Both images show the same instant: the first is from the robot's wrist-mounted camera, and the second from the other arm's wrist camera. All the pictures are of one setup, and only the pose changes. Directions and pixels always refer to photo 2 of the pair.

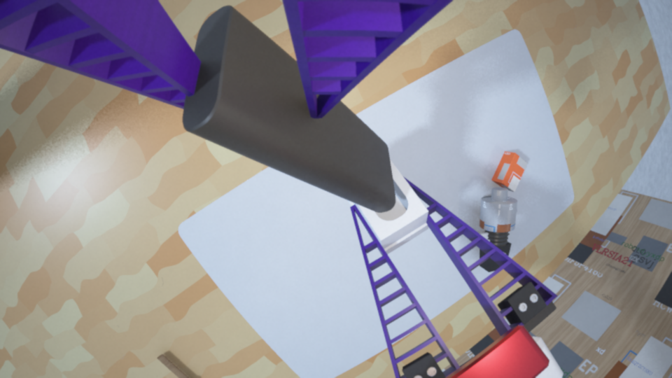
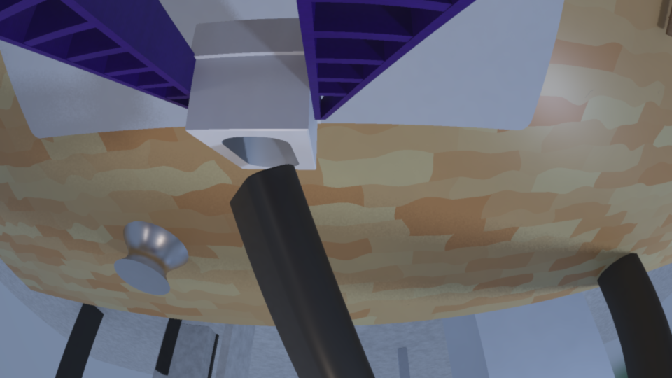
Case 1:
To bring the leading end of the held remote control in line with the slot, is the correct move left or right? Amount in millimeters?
2.2 mm right
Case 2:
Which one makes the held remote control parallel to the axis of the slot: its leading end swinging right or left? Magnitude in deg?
21° right
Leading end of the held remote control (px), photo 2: [257, 185]
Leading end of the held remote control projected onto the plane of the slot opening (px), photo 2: [258, 155]
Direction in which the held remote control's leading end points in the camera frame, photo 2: [-0.35, -0.93, 0.10]
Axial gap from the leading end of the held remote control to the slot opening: 9.9 mm

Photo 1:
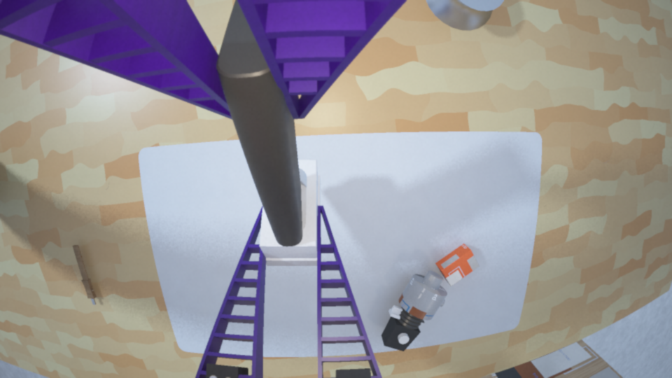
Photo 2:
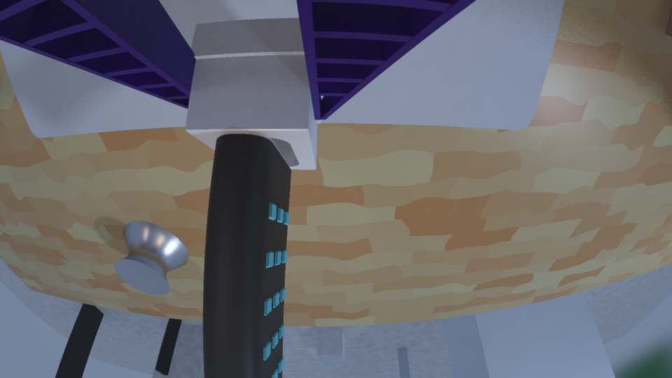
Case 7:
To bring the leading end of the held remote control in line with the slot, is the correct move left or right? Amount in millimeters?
1.9 mm right
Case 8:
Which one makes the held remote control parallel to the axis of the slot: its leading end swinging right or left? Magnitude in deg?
3° left
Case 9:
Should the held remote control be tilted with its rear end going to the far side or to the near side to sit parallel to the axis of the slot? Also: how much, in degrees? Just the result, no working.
3° to the far side
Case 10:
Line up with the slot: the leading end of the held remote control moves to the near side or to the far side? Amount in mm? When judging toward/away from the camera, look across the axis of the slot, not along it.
8.7 mm to the far side
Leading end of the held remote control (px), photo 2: [259, 156]
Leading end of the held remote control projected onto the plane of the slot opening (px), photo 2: [259, 148]
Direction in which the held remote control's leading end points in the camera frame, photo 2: [0.04, -0.98, 0.20]
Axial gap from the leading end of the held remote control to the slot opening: 2.2 mm

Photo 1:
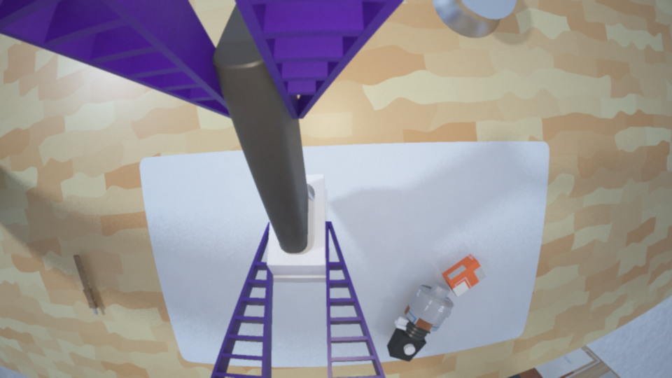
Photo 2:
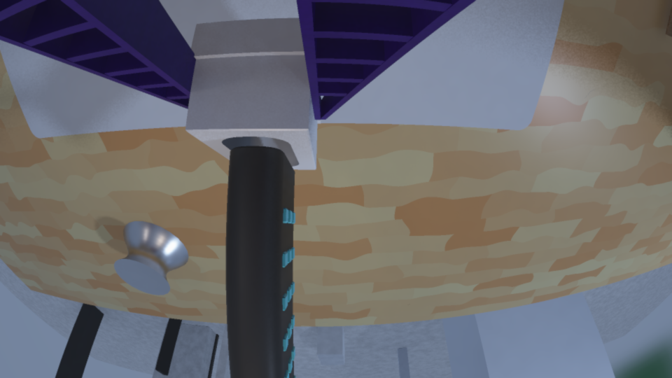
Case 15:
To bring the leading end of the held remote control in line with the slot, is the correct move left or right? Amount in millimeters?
0.6 mm left
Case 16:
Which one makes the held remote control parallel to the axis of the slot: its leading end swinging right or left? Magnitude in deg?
0°
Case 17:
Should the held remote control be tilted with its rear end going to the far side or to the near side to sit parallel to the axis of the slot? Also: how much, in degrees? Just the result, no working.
1° to the far side
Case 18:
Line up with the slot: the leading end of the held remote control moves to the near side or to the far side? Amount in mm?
2.7 mm to the far side
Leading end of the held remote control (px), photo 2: [266, 161]
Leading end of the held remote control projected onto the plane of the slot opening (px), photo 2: [267, 153]
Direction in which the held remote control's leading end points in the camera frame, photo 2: [0.01, -0.99, 0.14]
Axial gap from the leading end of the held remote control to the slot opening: 2.7 mm

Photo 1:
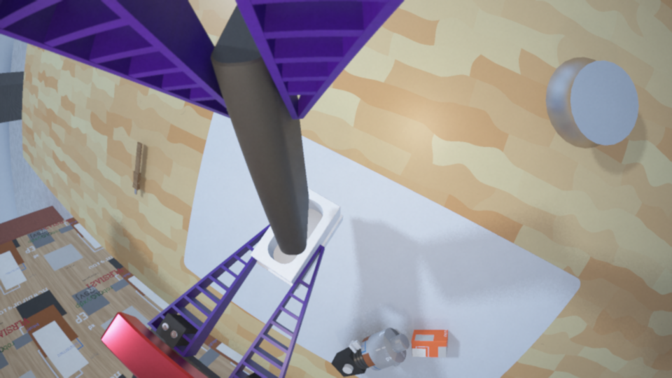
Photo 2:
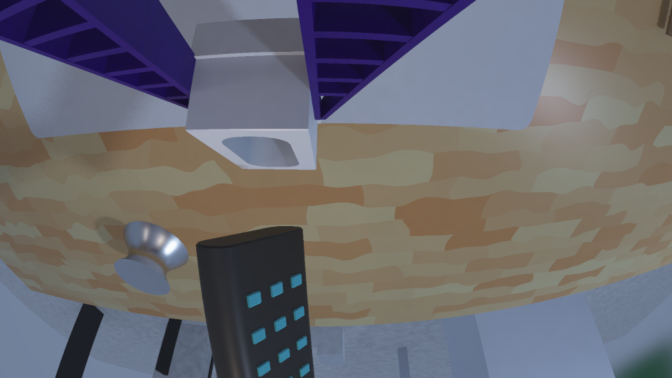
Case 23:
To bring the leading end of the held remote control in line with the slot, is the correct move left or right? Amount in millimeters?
2.8 mm right
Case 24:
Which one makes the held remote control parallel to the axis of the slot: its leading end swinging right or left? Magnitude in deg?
5° right
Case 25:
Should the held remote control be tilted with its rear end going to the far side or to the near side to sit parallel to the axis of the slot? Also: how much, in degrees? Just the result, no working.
6° to the near side
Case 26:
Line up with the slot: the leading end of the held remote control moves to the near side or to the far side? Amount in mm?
0.8 mm to the near side
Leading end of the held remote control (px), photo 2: [253, 234]
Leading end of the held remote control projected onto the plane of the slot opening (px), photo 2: [256, 155]
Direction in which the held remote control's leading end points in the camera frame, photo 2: [-0.05, -1.00, 0.00]
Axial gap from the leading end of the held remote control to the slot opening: 25.6 mm
